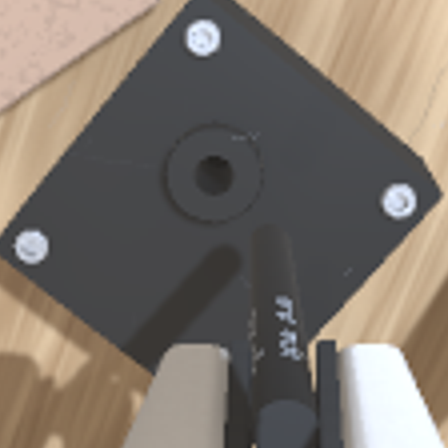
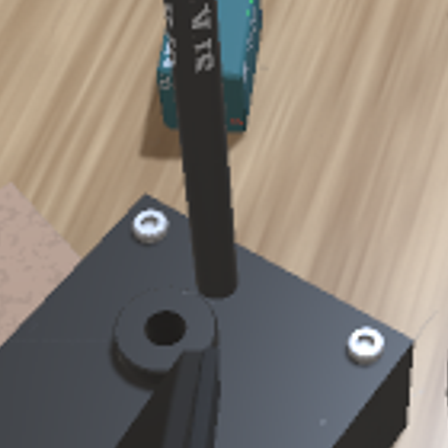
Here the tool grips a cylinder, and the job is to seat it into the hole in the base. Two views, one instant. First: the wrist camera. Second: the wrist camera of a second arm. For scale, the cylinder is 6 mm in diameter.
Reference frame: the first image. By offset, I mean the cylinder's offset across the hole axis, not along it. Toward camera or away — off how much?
5 mm away from the camera.
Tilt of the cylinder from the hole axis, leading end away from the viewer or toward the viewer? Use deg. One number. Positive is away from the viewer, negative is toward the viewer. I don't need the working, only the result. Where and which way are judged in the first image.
5.0
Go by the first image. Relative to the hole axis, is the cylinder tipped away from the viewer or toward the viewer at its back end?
toward
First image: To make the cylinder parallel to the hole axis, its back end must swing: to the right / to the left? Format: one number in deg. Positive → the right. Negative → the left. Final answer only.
-0.5
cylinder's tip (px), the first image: (269, 243)
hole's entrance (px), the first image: (214, 175)
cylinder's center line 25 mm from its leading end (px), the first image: (273, 286)
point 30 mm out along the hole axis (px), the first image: (204, 228)
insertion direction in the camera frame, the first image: [-0.01, -0.25, 0.97]
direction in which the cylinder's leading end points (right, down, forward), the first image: [-0.03, -0.16, 0.99]
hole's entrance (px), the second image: (165, 328)
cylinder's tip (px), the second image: (217, 283)
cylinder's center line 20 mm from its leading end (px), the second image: (207, 183)
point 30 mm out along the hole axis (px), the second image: (142, 206)
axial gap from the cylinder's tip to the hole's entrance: 19 mm
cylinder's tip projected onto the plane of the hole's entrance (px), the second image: (226, 353)
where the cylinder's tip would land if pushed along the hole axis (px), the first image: (269, 209)
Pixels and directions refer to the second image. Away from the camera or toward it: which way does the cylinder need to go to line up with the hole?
away
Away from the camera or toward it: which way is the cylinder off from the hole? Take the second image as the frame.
toward
